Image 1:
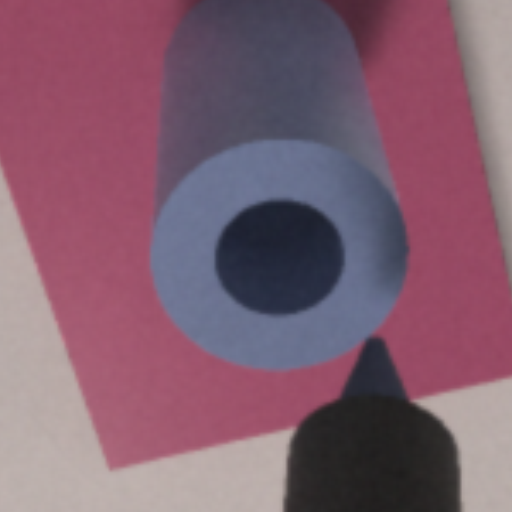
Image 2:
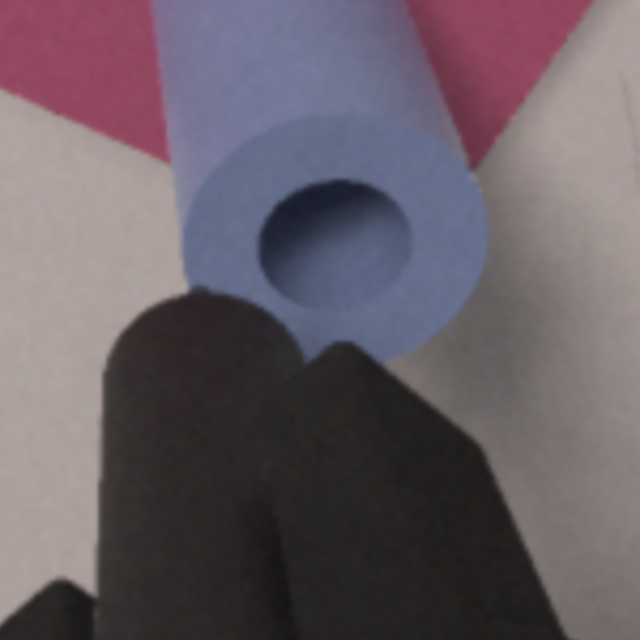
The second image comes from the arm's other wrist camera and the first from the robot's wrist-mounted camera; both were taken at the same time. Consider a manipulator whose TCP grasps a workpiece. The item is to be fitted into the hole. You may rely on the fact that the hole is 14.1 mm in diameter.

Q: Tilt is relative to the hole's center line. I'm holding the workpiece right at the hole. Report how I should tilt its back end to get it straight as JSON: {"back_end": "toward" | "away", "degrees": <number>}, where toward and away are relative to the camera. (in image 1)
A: {"back_end": "toward", "degrees": 8}
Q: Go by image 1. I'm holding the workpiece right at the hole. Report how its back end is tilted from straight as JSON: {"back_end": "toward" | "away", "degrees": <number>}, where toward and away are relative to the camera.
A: {"back_end": "away", "degrees": 8}
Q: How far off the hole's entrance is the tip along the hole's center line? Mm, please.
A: 4.6 mm
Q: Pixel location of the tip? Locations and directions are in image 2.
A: [198, 296]
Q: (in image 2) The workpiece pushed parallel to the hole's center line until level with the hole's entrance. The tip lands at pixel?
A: [194, 266]
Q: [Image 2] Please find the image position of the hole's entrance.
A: [334, 246]
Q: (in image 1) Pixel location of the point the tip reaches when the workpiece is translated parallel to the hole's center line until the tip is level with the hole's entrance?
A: [370, 322]
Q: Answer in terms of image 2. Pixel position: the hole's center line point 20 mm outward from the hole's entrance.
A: [368, 382]
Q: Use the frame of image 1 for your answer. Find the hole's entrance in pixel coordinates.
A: [279, 258]
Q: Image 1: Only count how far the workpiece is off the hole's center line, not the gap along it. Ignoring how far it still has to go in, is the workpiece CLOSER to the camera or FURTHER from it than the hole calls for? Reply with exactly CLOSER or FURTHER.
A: FURTHER
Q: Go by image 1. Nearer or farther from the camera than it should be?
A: farther
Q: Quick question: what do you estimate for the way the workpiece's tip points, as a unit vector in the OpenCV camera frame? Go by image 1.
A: [0.10, -0.55, 0.83]
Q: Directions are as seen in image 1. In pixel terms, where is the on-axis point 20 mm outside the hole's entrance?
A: [289, 352]
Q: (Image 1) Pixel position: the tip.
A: [375, 343]
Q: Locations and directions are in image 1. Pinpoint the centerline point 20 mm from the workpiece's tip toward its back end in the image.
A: [372, 474]
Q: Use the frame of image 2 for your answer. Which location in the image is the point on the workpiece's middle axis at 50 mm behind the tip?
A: [224, 617]
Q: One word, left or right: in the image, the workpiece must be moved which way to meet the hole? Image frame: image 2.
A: right
